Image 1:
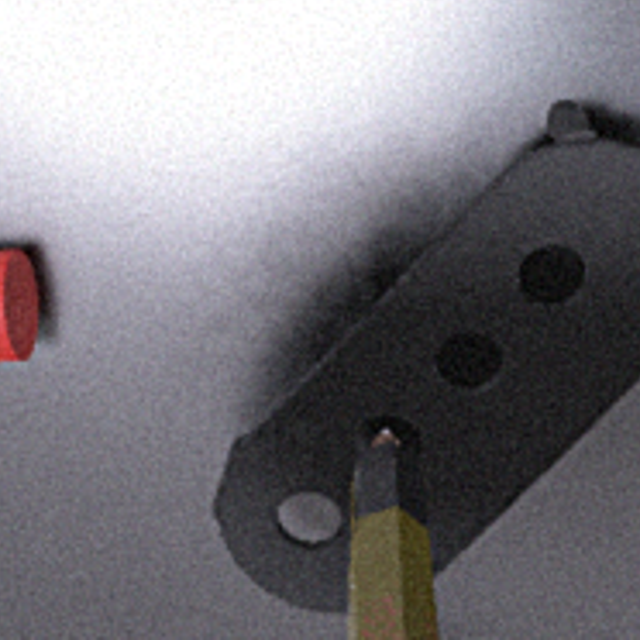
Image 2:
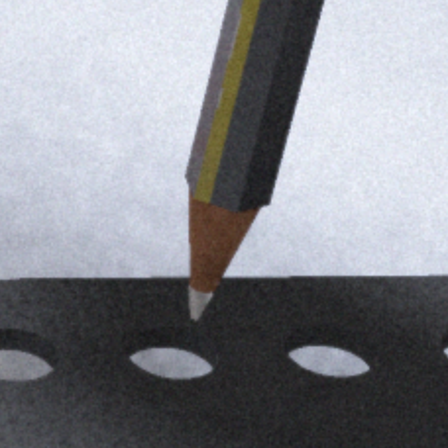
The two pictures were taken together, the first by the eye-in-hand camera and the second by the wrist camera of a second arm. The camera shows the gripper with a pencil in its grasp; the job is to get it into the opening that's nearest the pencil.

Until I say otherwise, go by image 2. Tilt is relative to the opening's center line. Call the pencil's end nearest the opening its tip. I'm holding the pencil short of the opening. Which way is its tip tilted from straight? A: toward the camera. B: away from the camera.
A
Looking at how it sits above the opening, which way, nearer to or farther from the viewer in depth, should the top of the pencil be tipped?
Toward the viewer
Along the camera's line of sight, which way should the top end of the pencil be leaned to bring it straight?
Toward the camera
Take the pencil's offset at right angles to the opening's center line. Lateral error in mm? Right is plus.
1.5 mm
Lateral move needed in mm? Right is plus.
-1.5 mm
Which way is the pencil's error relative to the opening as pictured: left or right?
Right
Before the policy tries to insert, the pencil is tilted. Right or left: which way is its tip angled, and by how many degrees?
Left, 5 degrees
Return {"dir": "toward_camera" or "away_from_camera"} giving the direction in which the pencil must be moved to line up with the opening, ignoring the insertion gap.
{"dir": "toward_camera"}
